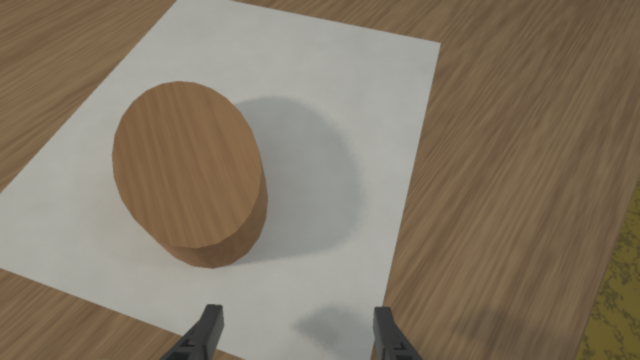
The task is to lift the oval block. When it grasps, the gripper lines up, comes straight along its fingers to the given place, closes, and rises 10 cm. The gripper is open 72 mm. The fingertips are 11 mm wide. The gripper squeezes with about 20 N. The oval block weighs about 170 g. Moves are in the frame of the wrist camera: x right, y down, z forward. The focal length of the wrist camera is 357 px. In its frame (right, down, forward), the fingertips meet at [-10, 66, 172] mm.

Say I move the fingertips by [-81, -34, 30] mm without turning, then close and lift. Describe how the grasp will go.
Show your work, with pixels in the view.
Open fingertips: [95, 235] and [222, 237]
Their height above the table: 18 mm
Way in: a finger hits the oval block at [213, 244].
Answer: A finger hits the oval block on the way in.

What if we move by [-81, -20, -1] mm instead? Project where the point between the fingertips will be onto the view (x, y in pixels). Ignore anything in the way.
[129, 275]
